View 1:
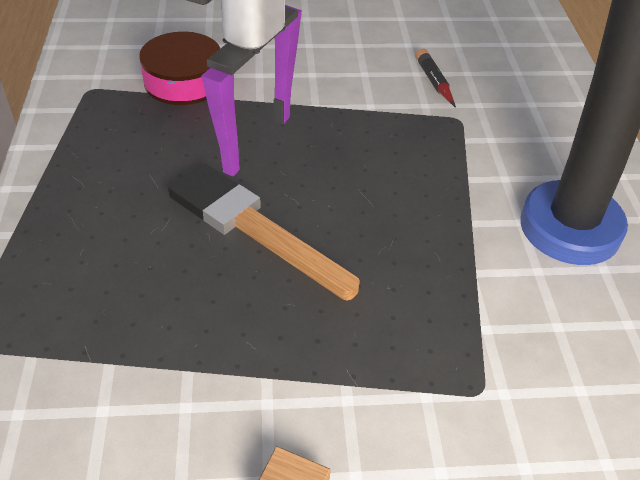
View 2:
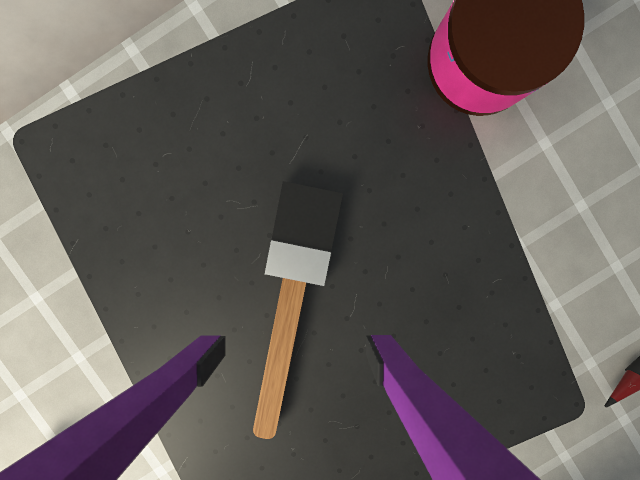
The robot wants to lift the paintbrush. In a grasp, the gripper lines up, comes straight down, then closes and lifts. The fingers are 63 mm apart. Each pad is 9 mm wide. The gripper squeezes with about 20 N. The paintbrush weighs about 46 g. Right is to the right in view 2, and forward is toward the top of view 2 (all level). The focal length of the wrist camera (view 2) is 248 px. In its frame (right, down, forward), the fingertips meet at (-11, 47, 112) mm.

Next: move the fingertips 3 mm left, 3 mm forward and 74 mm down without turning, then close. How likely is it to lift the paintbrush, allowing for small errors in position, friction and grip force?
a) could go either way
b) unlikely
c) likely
b

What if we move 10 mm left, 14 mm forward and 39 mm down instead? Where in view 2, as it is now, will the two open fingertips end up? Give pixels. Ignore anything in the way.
(232, 291) and (336, 291)

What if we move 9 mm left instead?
(205, 345) and (346, 345)
